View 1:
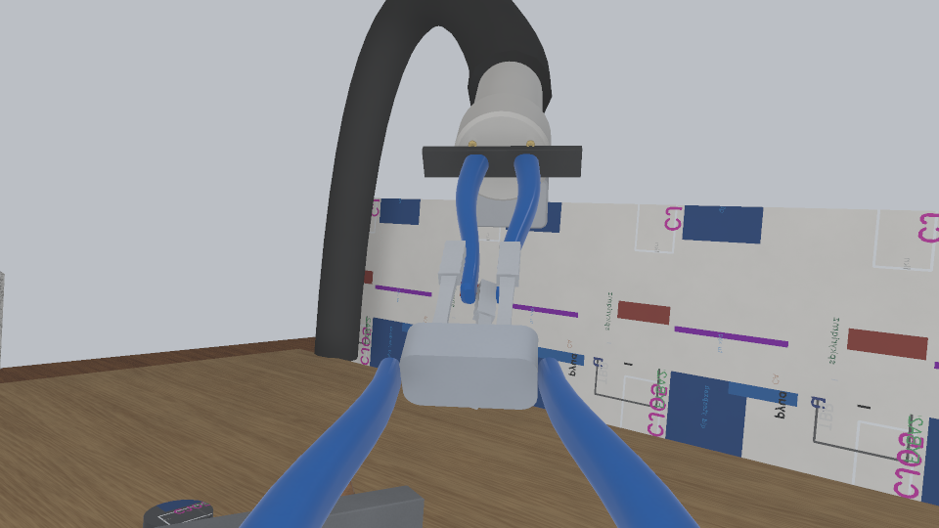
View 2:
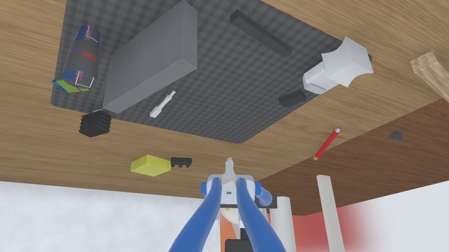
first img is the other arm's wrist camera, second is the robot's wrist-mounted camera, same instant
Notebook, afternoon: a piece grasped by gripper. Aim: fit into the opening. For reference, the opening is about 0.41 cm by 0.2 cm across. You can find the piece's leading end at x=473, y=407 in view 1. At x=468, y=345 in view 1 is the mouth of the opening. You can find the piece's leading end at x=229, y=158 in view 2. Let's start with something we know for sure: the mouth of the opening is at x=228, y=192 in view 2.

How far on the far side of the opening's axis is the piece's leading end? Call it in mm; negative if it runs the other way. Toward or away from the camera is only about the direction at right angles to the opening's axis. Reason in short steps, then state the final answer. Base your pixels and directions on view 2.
View 2: tip at x=229, y=158, opening at x=228, y=192
View 1: tip at x=473, y=407, opening at x=468, y=345
Let g be the gap along the axis, d the offset away from view 2's camera, and s the offset to the right in view 2
s ≈ 0.5 mm
In view 2 it looks -28.1 mm out along the axis: 0.35 g + 0.94 d = -28.1
In view 1 it looks -21.1 mm out along the axis: 0.69 g + 0.71 d + 0.1 s = -21.1
Solving: g = 0.2 mm, d = -30.0 mm
Final answer: -30.0

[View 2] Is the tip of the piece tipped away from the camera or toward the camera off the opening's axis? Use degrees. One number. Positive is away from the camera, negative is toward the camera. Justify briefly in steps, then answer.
If it were straight, the piece would be seen about 14° from end-on
It's seen about 14° from end-on
Its tail end leans 14 - 14 = 0°
Final answer: 0
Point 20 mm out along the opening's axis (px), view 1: x=474, y=306
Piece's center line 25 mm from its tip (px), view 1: x=479, y=357
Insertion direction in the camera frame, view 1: [-0.10, 0.59, -0.80]
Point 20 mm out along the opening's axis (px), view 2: x=228, y=202
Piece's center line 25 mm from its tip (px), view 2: x=229, y=166
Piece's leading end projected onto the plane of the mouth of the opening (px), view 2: x=229, y=158
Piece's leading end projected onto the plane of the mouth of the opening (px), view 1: x=473, y=408

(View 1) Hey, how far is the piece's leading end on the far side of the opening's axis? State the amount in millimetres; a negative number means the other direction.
30.0

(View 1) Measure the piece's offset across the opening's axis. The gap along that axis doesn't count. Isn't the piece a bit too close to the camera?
No
